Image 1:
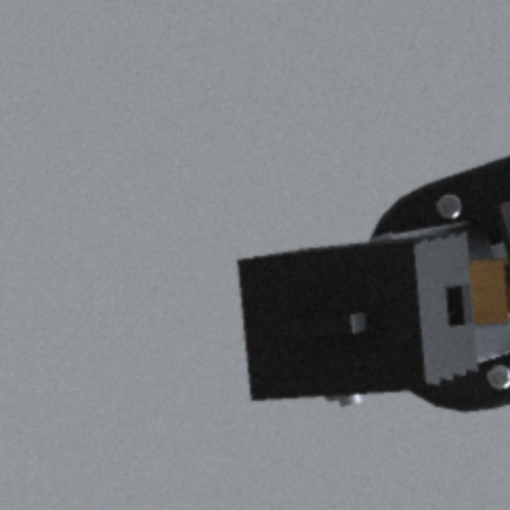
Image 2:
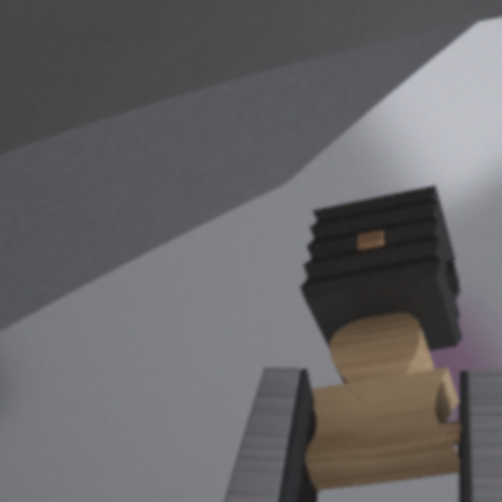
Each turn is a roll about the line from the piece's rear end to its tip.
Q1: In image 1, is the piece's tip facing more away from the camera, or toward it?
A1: Toward
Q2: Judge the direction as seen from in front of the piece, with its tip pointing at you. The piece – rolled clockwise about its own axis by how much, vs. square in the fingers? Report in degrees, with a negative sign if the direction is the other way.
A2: 11.8
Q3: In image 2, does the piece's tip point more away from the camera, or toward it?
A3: Away
